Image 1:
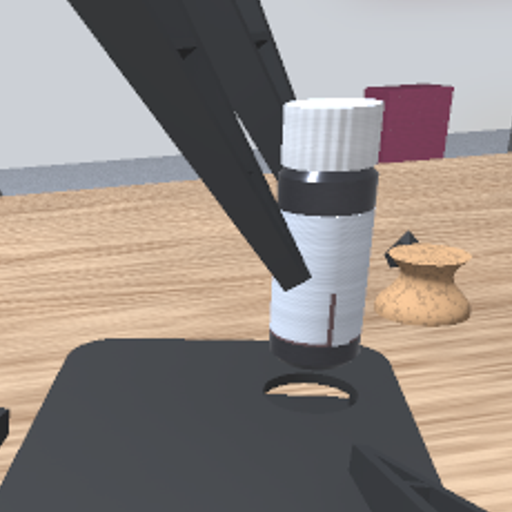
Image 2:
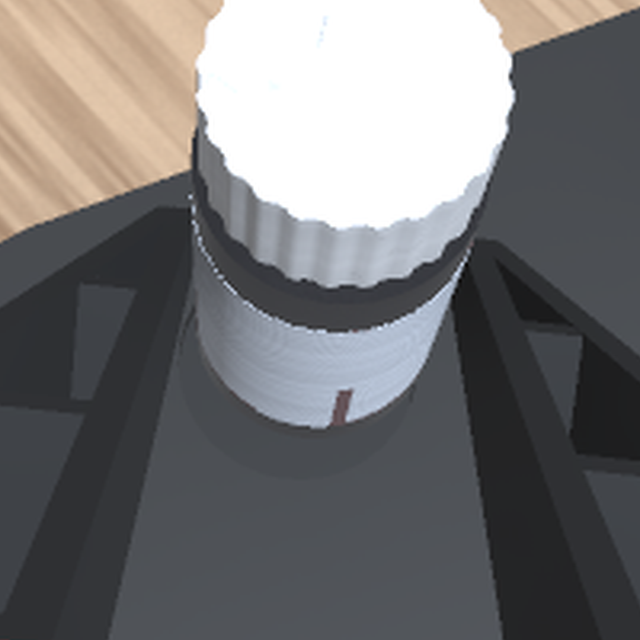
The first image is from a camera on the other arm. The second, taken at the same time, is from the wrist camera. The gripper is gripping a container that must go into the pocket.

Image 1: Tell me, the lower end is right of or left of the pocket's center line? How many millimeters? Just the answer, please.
0.0 mm
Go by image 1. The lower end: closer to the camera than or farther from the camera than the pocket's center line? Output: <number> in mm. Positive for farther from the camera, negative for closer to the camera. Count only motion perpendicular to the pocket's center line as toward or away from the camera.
-0.9
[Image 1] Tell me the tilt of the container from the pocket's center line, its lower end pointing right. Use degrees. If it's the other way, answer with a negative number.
0.0
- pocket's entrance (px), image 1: (310, 392)
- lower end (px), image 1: (312, 355)
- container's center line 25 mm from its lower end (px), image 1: (321, 253)
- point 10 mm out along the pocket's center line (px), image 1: (313, 354)
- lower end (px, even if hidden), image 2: (311, 330)
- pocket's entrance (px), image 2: (297, 361)
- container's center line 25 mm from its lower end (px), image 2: (326, 241)
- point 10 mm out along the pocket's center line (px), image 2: (301, 332)
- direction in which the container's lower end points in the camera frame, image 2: [0.03, 0.36, 0.93]
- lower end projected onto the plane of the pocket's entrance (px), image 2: (306, 359)
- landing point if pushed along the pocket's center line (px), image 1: (309, 393)
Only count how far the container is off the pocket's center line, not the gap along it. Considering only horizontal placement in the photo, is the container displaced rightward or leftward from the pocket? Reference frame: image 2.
It's displaced rightward.
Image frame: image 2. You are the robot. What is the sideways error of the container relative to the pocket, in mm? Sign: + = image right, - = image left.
+0.8 mm
